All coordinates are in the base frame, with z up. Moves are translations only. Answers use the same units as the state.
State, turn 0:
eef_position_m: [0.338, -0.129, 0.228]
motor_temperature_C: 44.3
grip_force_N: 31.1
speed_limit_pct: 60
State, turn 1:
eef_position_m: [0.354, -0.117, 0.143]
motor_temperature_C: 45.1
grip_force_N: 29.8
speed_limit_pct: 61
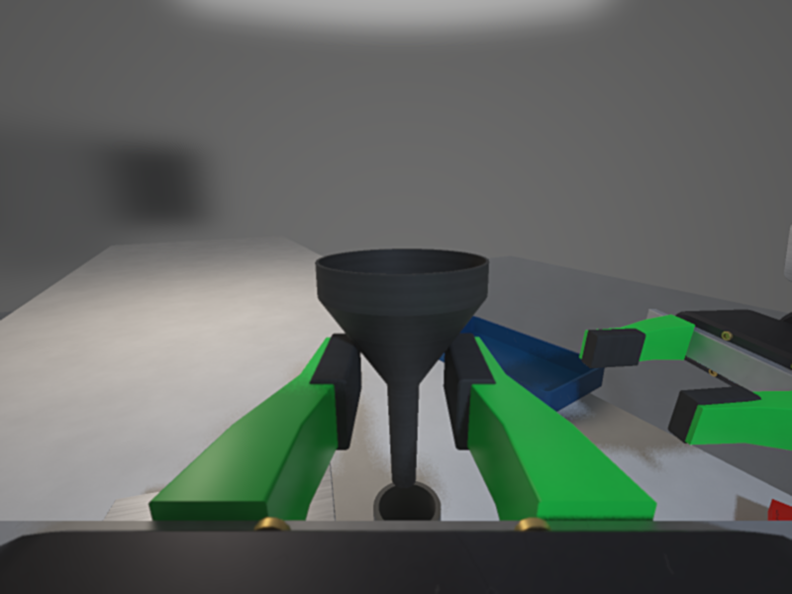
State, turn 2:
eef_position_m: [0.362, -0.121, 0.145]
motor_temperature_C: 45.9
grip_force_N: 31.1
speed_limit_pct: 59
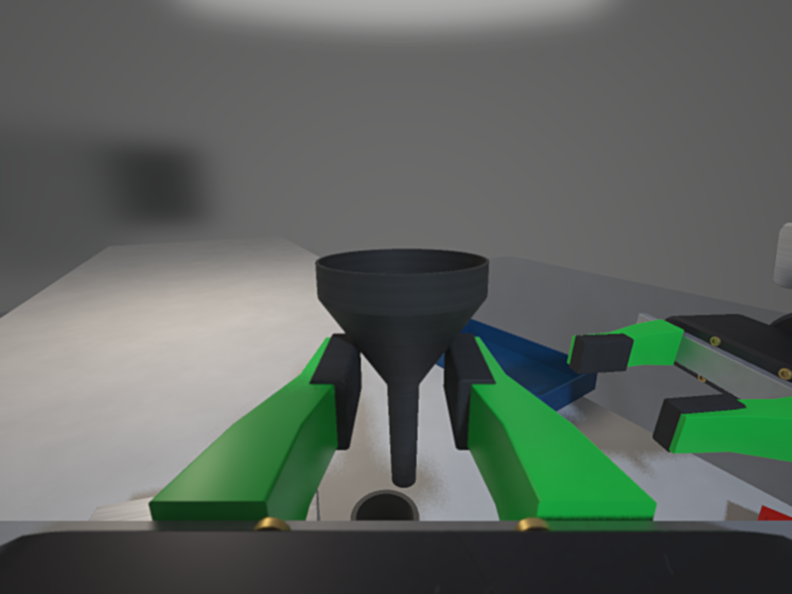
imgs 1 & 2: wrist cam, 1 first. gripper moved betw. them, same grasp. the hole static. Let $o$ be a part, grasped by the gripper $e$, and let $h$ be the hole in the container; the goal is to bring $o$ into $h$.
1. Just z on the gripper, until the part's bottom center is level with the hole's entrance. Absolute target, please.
[0.362, -0.121, 0.131]
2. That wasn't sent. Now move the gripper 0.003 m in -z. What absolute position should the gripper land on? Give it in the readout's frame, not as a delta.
[0.362, -0.121, 0.142]
